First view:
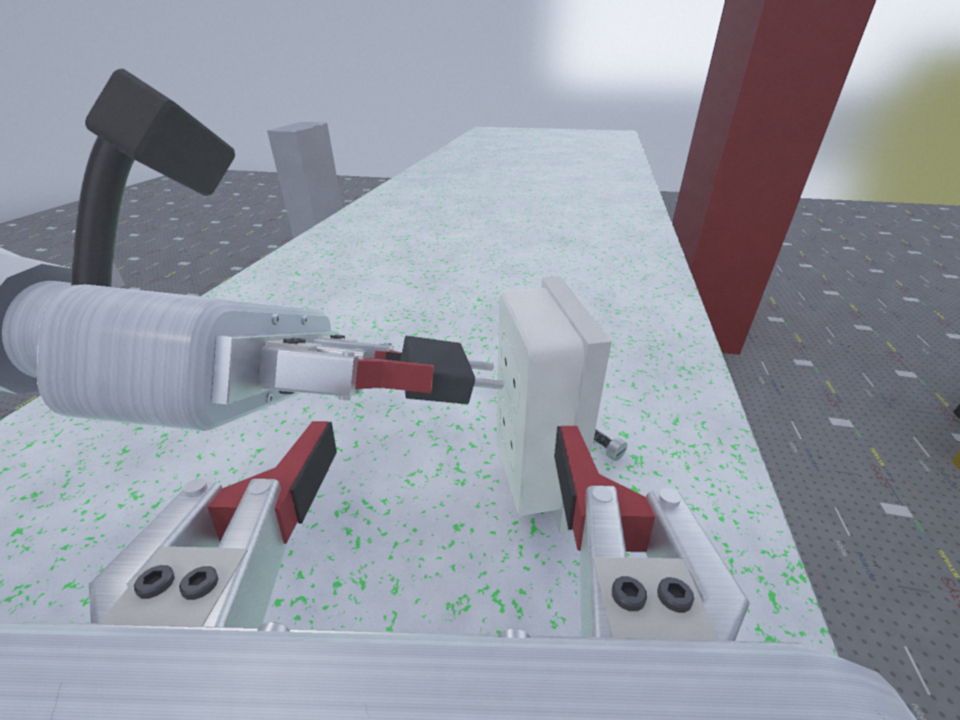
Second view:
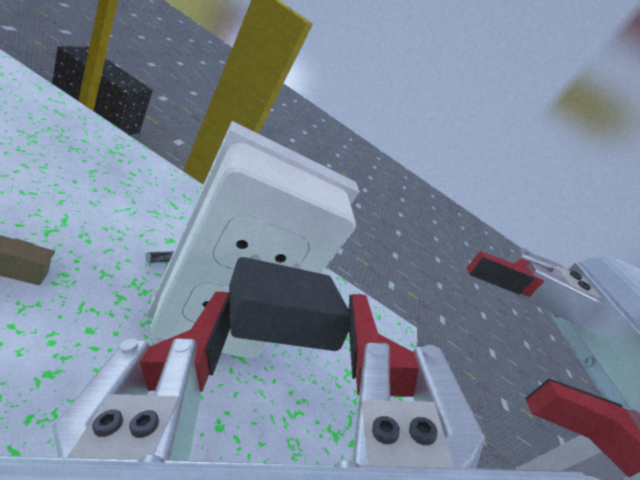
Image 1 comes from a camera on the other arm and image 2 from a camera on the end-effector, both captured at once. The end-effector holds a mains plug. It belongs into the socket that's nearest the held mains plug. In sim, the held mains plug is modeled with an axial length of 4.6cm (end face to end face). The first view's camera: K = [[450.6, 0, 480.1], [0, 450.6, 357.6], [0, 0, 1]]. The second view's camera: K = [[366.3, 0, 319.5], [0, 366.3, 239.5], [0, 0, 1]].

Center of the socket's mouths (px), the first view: (509, 372)
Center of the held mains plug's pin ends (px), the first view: (497, 375)
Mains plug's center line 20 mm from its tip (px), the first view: (459, 371)
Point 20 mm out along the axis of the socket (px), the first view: (471, 376)
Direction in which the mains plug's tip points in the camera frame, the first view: [0.95, 0.12, 0.30]
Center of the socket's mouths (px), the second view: (261, 251)
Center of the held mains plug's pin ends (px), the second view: (276, 262)
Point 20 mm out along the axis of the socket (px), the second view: (260, 282)
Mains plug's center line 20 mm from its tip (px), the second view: (283, 286)
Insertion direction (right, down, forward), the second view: [-0.10, -0.62, 0.78]
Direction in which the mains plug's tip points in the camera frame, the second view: [-0.24, -0.40, 0.88]
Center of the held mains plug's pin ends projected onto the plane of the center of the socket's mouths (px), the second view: (275, 251)
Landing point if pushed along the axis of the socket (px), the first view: (512, 374)

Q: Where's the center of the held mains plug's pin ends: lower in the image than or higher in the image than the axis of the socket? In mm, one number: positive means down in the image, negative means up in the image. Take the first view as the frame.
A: 1

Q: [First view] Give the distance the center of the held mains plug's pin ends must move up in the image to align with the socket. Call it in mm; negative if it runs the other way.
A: 1

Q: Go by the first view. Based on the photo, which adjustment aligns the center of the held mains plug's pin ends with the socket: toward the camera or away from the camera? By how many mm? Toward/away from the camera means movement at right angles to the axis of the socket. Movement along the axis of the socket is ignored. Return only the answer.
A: 6 mm away

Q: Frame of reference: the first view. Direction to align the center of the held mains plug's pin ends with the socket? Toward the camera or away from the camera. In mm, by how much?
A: 6 mm away

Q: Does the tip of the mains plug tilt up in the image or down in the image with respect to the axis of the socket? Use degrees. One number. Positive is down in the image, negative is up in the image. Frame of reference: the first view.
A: 13

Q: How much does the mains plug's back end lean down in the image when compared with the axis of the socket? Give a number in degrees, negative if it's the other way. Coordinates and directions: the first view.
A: -13

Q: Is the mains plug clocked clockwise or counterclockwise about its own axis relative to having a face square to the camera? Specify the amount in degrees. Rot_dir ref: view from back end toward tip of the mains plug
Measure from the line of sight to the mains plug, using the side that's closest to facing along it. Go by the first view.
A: 27° clockwise

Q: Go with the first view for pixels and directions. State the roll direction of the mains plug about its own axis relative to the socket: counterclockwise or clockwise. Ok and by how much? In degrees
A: 7° counterclockwise

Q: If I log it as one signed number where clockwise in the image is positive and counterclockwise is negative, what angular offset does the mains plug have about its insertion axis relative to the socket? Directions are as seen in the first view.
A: -7°

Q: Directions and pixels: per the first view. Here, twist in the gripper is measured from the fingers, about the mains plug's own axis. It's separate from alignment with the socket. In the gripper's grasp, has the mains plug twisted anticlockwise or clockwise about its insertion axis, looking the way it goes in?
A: Clockwise

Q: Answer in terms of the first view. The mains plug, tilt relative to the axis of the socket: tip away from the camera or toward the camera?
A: Away

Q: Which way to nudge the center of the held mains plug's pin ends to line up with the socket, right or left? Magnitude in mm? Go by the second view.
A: 6 mm left

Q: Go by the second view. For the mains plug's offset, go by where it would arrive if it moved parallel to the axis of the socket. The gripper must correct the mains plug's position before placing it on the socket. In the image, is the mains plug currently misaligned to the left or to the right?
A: To the right
